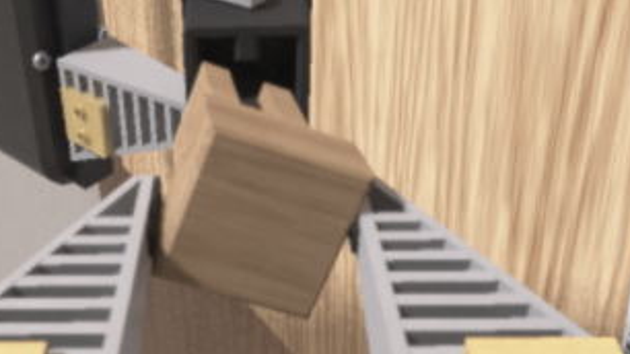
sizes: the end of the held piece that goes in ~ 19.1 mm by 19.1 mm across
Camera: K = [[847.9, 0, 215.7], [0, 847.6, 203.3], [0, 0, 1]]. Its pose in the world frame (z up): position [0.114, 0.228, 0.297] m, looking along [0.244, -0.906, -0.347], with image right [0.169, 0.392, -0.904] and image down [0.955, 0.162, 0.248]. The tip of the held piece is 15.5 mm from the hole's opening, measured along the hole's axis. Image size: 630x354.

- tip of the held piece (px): [230, 118]
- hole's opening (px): [247, 84]
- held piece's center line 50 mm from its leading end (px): [260, 221]
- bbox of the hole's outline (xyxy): [197, 38, 297, 126]
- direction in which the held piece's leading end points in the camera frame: [-0.08, -0.41, 0.91]
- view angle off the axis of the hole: 28°
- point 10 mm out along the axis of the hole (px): [247, 106]
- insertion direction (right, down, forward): [0.03, -0.59, 0.81]
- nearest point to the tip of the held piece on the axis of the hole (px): [248, 119]
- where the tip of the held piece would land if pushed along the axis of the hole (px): [231, 83]
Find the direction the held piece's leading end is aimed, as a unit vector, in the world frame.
[-0.18, -0.92, -0.35]
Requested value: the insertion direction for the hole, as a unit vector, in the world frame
[-0.36, -0.82, -0.45]
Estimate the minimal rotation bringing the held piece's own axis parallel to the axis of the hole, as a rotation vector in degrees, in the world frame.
[8, 2, -10]
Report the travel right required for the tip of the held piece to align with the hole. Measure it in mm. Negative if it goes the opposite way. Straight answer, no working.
3.7
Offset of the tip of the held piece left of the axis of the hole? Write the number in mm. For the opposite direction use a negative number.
3.7
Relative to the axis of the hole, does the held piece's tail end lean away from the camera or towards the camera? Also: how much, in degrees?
towards, 12°
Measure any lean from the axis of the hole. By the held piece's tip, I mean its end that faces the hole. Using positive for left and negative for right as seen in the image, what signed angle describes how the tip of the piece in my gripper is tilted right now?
6°
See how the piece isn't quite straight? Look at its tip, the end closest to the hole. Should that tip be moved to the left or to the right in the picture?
Right
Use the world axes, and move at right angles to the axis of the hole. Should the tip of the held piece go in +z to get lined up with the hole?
no
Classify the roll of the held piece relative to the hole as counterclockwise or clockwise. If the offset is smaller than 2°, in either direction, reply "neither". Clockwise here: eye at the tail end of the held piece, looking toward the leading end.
clockwise
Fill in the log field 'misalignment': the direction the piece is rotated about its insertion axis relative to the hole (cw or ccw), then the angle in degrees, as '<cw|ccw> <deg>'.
cw 23
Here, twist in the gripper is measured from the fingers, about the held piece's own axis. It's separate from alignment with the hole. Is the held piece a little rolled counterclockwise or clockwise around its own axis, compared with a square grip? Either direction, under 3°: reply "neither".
clockwise
